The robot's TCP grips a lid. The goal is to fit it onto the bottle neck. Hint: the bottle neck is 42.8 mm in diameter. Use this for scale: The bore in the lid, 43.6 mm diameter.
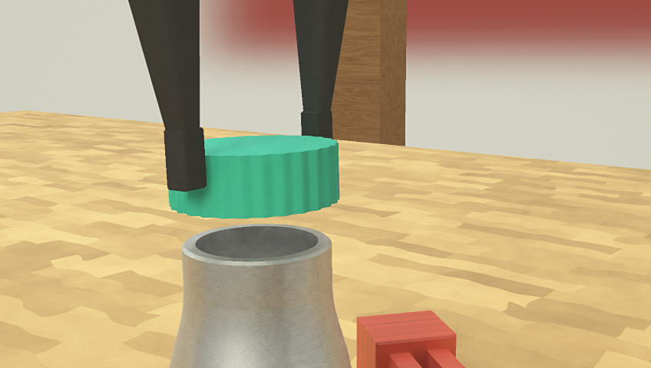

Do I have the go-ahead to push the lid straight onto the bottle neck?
Yes. It's lined up and straight, so push it straight on.
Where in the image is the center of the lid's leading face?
[255, 200]
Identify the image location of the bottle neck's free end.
[257, 240]
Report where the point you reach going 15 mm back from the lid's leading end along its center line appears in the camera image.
[252, 148]
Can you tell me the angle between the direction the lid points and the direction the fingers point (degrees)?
0 degrees
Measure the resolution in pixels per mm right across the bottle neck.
3.5
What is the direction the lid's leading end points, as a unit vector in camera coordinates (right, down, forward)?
[0.03, 0.98, 0.17]
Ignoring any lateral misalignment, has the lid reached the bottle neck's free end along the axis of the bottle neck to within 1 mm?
No
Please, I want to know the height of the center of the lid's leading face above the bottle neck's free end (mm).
11.7 mm
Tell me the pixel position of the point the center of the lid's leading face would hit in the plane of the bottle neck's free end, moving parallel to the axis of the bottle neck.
[256, 240]
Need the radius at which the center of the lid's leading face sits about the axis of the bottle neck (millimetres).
0.3 mm
